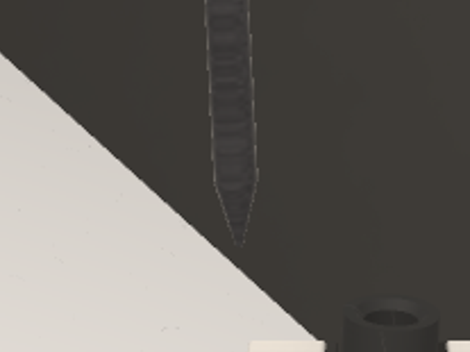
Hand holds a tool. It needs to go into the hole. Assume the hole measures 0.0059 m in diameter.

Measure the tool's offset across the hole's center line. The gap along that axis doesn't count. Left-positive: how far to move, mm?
-16.5 mm

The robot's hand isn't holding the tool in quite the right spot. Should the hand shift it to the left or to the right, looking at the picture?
It should shift it to the right.

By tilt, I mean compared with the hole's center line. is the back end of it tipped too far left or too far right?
left

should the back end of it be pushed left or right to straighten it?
right

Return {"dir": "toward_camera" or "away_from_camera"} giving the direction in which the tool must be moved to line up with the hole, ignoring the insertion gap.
{"dir": "toward_camera"}

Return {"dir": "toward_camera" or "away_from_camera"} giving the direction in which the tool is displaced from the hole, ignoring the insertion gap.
{"dir": "away_from_camera"}

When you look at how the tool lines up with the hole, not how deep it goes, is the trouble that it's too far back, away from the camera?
Yes

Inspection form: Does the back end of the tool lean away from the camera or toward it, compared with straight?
The back end leans 3° away from the camera.
